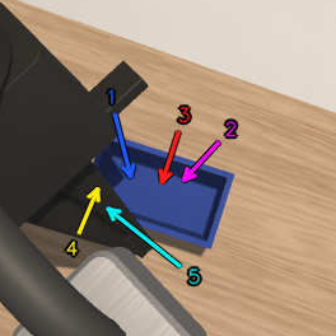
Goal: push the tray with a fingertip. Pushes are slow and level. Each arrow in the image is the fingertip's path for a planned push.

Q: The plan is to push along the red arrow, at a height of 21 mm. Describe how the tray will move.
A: It slides along with almost no turn.
